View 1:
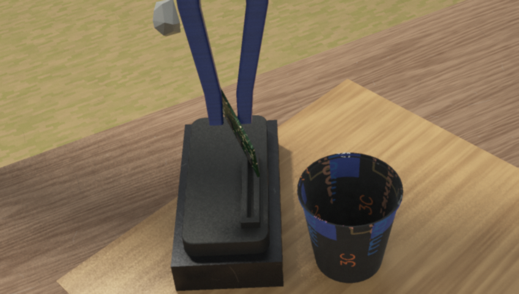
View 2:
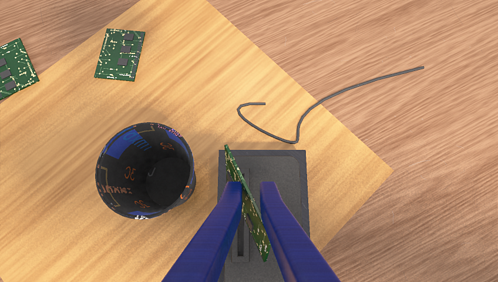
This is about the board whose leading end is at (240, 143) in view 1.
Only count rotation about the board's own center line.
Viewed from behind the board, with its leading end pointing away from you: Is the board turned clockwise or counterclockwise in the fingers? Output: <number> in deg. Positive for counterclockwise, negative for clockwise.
24
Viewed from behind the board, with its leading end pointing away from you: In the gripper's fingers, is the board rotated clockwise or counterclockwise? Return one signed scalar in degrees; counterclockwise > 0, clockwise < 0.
24
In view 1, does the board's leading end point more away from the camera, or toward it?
away
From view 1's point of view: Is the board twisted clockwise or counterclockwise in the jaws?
counterclockwise
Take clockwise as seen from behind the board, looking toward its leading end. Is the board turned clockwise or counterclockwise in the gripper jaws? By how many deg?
counterclockwise, 24°
